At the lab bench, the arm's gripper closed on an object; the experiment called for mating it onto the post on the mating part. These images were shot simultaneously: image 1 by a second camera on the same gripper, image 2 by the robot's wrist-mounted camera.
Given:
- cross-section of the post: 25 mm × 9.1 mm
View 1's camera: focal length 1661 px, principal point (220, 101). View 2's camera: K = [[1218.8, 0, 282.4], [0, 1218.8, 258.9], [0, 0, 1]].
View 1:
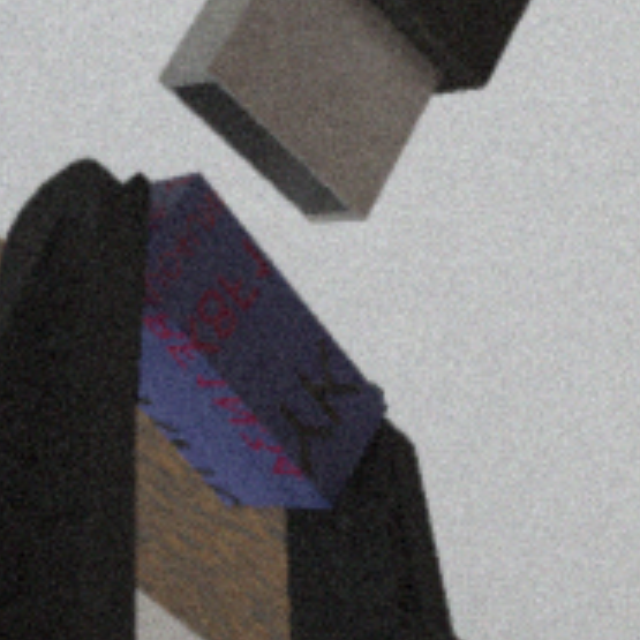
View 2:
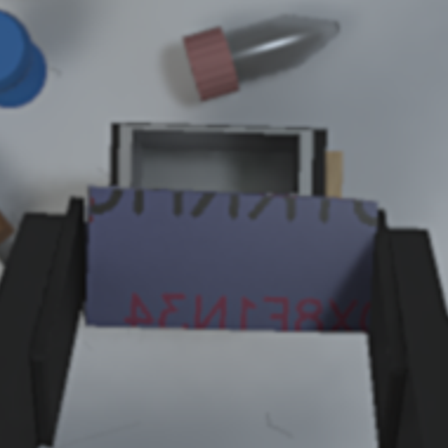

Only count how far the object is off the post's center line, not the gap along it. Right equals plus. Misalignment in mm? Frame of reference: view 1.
6 mm
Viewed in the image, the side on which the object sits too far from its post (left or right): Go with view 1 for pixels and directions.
Right
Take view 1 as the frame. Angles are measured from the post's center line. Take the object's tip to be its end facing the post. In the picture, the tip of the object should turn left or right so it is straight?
left
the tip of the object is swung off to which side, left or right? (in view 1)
right
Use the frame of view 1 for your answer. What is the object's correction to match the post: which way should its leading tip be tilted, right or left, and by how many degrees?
Left, 4 degrees
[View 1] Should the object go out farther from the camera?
Yes
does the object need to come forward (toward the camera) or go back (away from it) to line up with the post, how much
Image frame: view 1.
back, 12 mm
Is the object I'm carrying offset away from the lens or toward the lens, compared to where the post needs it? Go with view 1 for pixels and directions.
It's offset toward the lens.
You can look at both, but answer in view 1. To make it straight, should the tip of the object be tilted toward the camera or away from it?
The tip should be tilted 11° toward the camera.
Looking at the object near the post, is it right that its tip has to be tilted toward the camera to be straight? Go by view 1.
Yes
